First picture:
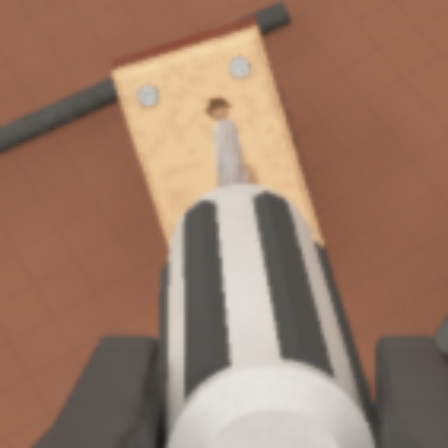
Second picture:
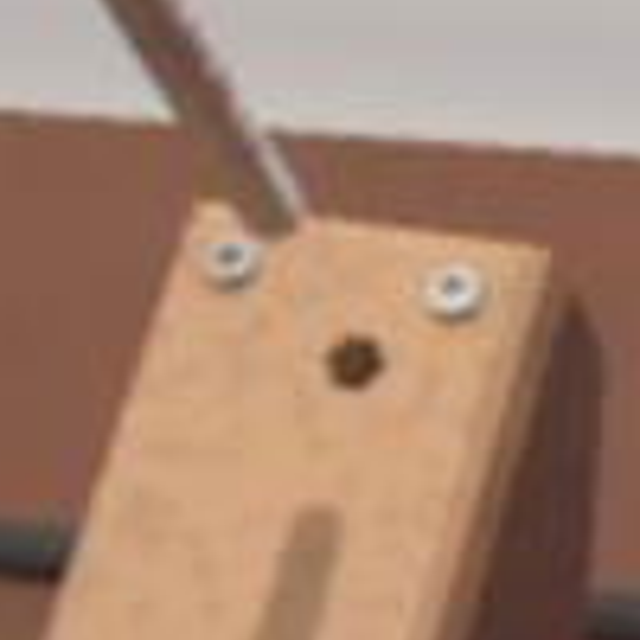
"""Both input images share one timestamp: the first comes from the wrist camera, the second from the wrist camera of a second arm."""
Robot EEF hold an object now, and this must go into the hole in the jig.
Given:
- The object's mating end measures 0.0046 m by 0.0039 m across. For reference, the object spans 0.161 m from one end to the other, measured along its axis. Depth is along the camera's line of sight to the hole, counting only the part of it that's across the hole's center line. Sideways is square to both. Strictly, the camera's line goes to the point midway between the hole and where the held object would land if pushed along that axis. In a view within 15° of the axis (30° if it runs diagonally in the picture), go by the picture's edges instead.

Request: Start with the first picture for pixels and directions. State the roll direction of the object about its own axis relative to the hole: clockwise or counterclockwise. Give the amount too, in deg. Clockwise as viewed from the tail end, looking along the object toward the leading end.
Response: Hard to tell from this view: probably between 37.0 degrees clockwise and 9.0 degrees clockwise. I'd look again from closer, or from another side.
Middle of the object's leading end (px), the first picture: (225, 130)
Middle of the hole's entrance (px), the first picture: (218, 109)
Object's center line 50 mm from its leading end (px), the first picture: (234, 194)
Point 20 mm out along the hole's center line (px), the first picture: (220, 129)
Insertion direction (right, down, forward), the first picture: [-0.05, -0.26, 0.96]
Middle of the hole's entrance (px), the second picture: (354, 363)
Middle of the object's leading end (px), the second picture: (276, 218)
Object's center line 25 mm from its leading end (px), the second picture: (158, 23)
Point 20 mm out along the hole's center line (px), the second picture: (274, 233)
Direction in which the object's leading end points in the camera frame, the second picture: [0.25, 0.43, 0.87]
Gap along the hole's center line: 22 mm
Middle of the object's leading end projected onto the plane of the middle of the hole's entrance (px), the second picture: (365, 364)
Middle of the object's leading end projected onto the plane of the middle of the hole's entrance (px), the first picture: (222, 107)
